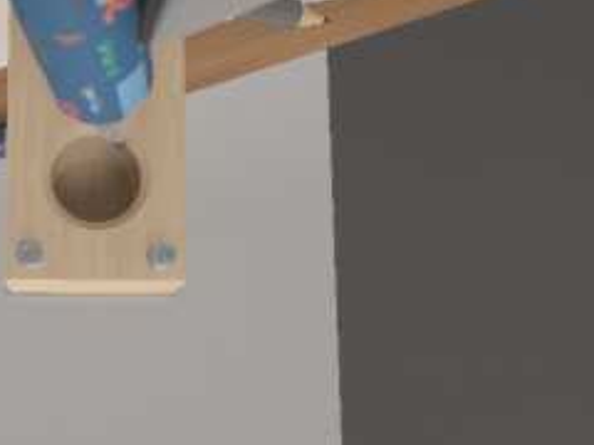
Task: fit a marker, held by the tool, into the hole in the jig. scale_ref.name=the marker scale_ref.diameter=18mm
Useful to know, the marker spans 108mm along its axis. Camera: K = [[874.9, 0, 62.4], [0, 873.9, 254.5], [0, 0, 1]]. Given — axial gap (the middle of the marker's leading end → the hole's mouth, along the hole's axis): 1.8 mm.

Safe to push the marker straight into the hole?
No. Tilt the marker's back end 9° right, pivoting on its leading end. Shift the marker 5.1 mm left and 6.4 mm down in the image. Then guide it straight in.
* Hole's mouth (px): x=96, y=176
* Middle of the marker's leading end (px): x=120, y=145
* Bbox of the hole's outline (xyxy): [51, 132, 141, 220]
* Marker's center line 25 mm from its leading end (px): x=110, y=108
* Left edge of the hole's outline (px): x=50, y=176
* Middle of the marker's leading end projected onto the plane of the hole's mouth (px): x=119, y=148
